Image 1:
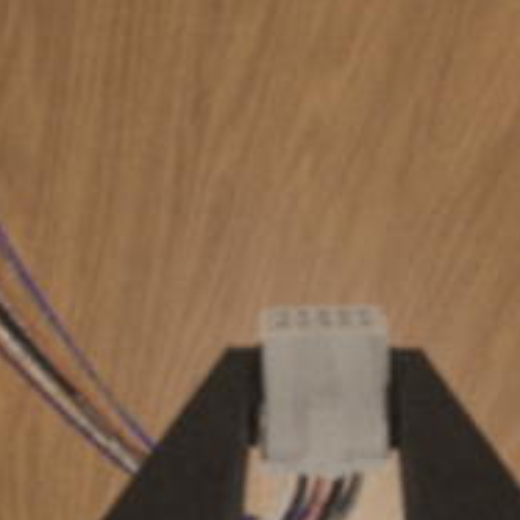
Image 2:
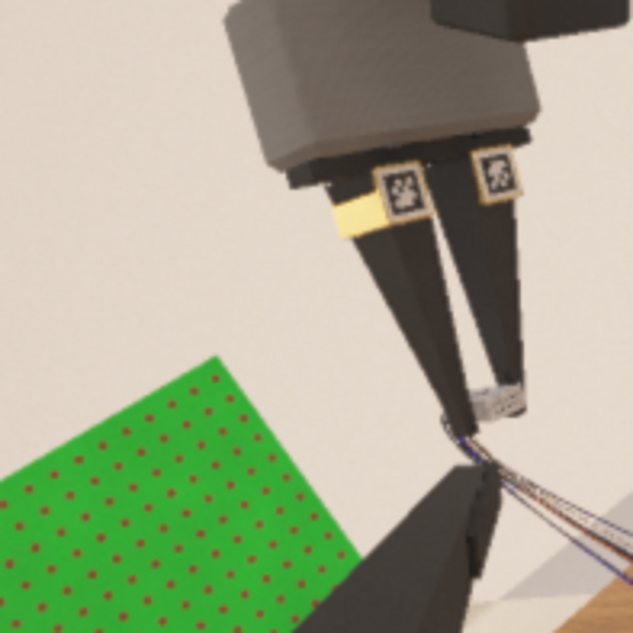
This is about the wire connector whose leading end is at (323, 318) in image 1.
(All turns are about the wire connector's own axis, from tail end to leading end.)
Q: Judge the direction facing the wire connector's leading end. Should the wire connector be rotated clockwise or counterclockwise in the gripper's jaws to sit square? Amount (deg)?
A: 4° clockwise
